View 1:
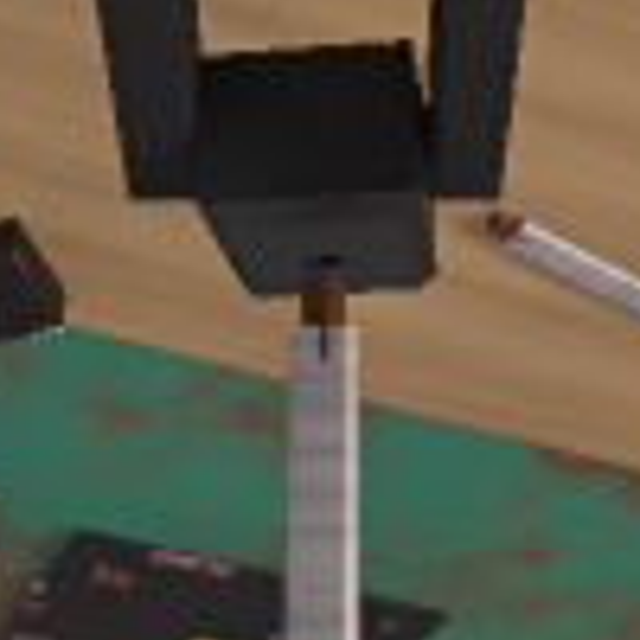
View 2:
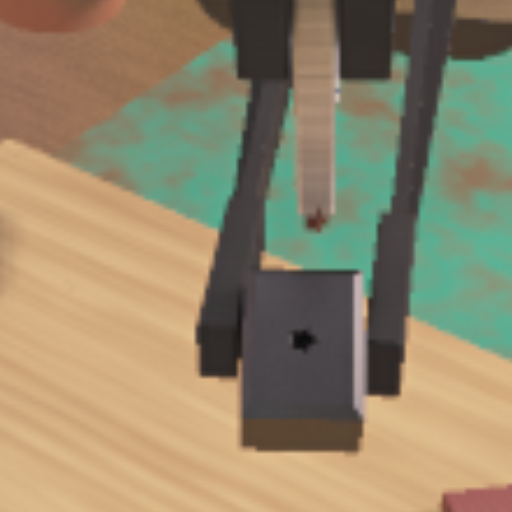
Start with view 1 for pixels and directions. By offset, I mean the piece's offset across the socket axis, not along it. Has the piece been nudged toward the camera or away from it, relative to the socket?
Toward it
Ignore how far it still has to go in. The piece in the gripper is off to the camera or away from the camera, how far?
To the camera, 17.9 mm.
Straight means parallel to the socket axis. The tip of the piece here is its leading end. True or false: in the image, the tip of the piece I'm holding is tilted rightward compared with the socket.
True
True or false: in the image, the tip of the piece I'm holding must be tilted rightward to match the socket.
False
